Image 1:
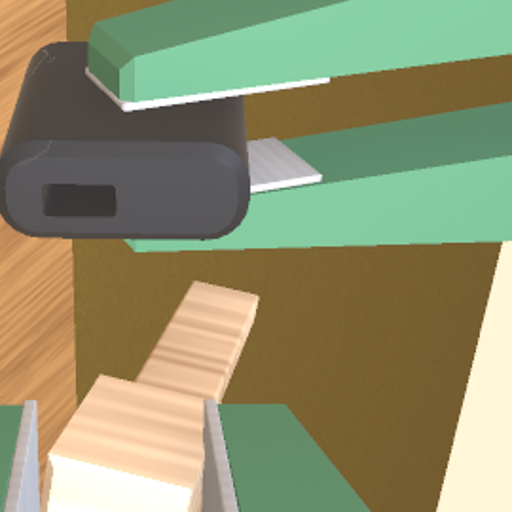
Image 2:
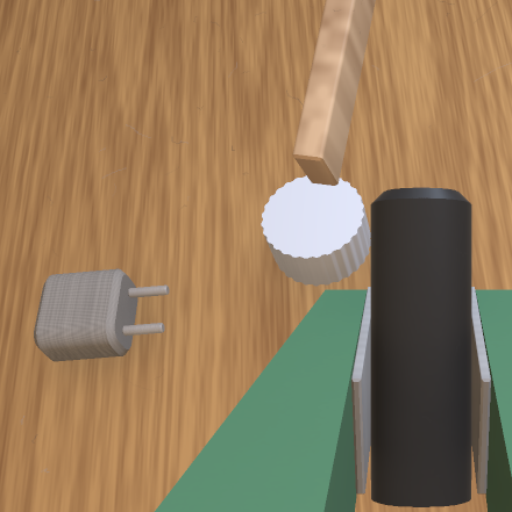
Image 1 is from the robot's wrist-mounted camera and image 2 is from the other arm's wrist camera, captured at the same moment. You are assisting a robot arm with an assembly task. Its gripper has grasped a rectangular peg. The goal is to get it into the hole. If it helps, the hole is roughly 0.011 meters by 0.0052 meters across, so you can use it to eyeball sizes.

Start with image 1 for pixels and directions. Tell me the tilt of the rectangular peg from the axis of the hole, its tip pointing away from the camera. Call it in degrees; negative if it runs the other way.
+10

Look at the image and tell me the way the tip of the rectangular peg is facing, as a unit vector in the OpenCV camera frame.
[0.21, -0.42, 0.88]

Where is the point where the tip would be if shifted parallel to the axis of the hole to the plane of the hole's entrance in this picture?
(223, 293)

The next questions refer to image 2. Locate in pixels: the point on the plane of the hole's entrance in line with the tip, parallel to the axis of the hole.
(315, 189)

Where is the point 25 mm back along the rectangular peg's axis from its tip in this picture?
(347, 20)

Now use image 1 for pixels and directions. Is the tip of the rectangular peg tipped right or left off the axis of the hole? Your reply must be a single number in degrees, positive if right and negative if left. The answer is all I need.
+10

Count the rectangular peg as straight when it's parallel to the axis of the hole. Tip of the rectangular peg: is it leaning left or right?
Right.

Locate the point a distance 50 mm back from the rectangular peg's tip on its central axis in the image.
(159, 429)

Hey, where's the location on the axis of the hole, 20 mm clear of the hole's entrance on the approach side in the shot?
(68, 262)

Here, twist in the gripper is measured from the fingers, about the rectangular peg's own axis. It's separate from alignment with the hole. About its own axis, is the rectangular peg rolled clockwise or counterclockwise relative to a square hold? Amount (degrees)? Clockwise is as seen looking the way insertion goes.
clockwise, 9°

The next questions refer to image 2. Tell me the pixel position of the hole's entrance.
(416, 211)

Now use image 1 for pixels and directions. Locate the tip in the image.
(223, 301)

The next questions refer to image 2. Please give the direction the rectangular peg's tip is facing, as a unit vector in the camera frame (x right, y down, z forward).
[-0.18, 0.97, -0.15]

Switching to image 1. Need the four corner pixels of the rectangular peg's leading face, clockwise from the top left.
(194, 282), (256, 296), (251, 320), (190, 305)

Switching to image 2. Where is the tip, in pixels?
(315, 172)

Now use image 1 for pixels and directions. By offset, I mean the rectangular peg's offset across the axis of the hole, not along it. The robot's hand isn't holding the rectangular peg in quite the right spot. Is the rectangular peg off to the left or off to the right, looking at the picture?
It's off to the right.

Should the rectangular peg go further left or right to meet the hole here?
left

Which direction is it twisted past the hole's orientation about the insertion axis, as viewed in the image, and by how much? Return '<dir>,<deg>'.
clockwise,8

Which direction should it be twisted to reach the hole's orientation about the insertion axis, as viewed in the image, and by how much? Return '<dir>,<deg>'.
counterclockwise,8

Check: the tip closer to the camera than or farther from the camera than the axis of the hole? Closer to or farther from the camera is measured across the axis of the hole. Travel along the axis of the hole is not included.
farther

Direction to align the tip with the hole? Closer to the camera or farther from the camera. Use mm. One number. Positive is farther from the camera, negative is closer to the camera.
-13.9

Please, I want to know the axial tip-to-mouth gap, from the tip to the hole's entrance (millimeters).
2.6 mm

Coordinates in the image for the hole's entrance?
(79, 200)

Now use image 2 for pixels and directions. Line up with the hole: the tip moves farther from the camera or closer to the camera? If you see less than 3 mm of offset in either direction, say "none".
farther

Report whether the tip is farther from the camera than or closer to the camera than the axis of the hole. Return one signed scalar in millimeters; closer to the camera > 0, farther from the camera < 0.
+20.9
